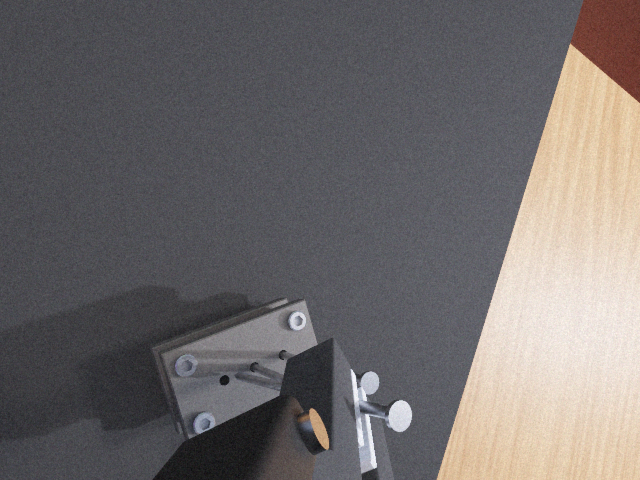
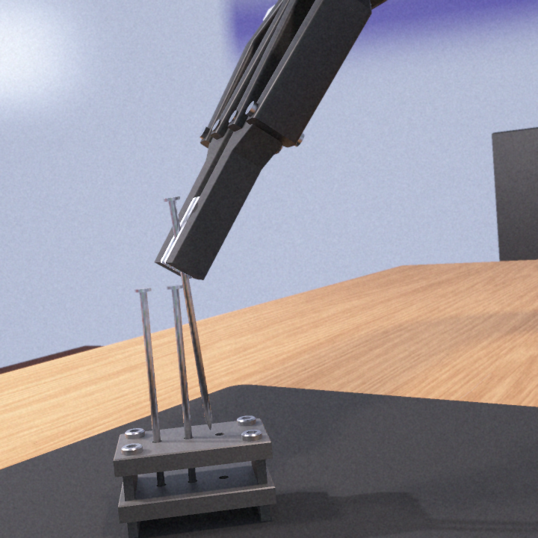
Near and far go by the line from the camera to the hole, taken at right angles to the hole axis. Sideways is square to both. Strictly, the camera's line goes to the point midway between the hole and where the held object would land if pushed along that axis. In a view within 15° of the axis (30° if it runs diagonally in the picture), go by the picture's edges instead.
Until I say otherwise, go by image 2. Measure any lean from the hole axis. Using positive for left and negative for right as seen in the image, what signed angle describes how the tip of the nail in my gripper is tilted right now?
-4°
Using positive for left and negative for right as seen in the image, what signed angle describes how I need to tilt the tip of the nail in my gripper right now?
4°
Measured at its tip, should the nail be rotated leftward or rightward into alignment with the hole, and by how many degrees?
Leftward, 4°
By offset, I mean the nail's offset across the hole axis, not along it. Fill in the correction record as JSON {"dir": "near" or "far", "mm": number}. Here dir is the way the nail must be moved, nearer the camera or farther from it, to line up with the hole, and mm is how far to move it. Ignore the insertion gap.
{"dir": "far", "mm": 1}
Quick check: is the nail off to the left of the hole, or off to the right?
It's off to the left.
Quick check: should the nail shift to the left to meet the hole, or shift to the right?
It should shift to the right.
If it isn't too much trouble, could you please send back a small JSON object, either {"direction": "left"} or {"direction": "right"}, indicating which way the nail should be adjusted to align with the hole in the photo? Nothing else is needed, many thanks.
{"direction": "right"}
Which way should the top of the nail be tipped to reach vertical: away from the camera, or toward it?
away
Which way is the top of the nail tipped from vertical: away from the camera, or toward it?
toward
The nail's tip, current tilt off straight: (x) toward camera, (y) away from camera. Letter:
y
